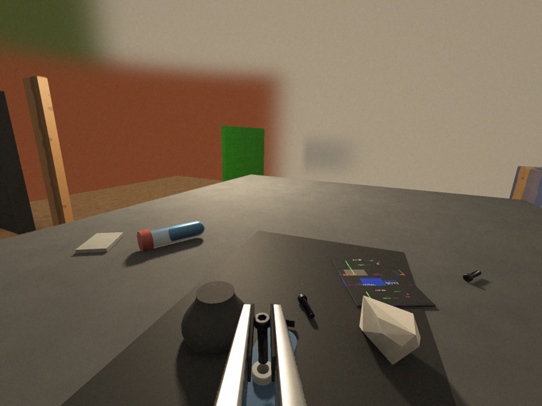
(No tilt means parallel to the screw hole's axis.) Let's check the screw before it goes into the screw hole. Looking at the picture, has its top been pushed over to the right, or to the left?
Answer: Left
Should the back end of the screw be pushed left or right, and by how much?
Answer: Right, 2°
